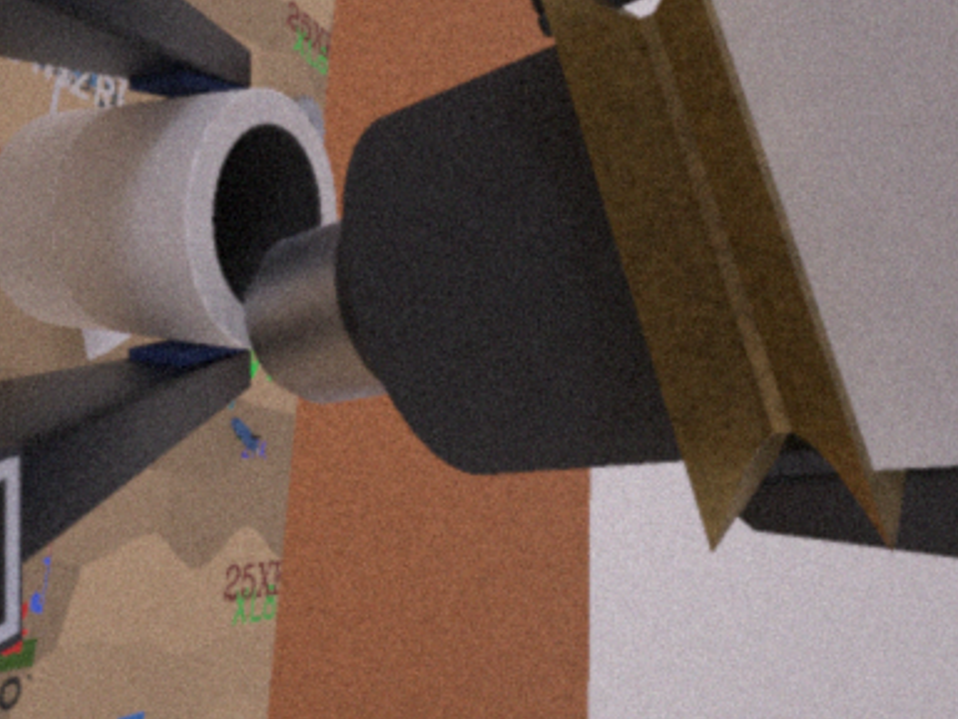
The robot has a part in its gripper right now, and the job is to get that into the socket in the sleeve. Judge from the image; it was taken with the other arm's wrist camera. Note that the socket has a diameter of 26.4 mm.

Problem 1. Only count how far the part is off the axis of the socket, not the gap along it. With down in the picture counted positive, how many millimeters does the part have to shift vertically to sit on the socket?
-15 mm
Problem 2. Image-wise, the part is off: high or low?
Low
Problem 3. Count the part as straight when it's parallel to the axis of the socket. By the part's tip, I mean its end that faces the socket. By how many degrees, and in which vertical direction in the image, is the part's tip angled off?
15° down
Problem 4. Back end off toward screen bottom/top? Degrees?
Toward screen top, 15°
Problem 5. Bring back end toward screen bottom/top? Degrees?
Toward screen bottom, 15°
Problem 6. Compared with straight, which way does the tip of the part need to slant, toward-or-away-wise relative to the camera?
Toward the camera
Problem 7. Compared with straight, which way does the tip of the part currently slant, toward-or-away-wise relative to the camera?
Away from the camera
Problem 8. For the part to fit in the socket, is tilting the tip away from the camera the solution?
No
